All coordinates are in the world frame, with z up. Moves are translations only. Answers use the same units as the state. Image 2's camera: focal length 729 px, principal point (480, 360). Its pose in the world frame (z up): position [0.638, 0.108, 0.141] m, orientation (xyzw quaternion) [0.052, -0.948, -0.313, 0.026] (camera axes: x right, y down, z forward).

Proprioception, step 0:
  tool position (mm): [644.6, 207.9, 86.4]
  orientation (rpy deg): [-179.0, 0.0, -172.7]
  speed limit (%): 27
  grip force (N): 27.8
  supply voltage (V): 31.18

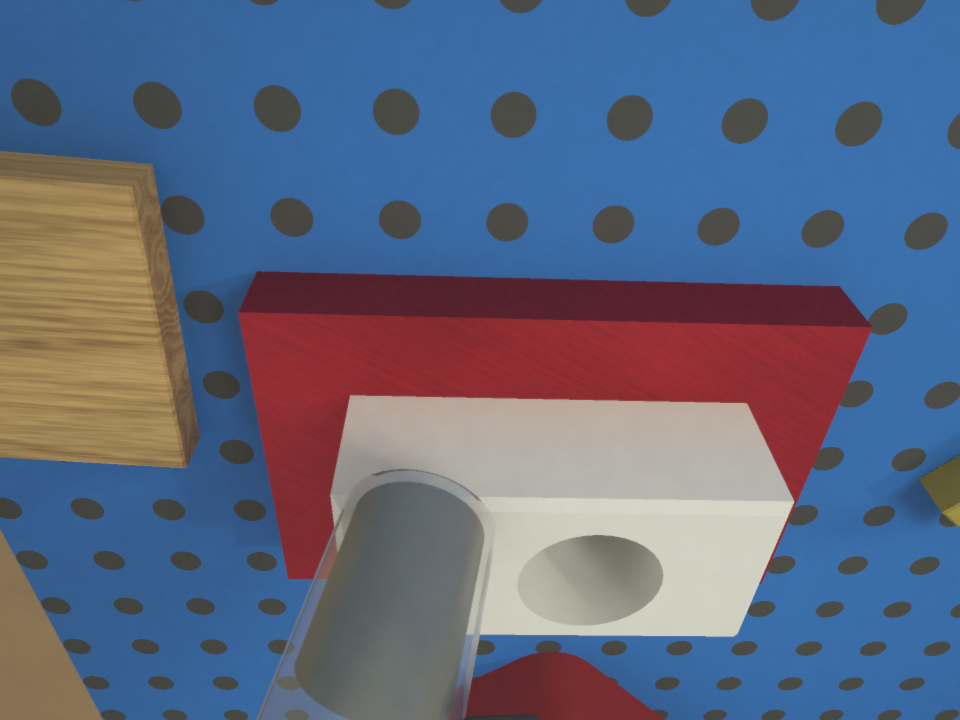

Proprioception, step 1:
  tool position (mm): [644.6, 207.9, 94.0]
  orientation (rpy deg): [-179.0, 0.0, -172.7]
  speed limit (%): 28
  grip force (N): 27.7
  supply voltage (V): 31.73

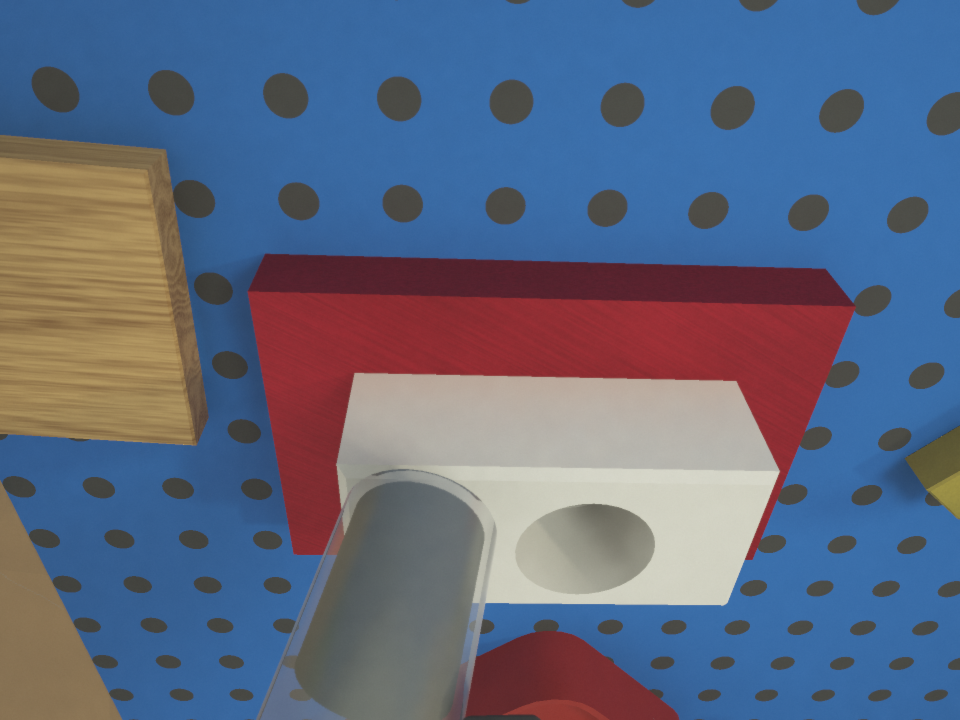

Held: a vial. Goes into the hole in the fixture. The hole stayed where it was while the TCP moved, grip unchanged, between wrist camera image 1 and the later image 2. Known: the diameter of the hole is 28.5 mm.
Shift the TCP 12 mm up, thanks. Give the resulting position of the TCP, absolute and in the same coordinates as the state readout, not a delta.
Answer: [644.6, 207.9, 106.0]

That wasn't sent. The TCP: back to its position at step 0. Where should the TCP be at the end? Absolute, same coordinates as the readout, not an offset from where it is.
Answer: [644.6, 207.9, 86.4]
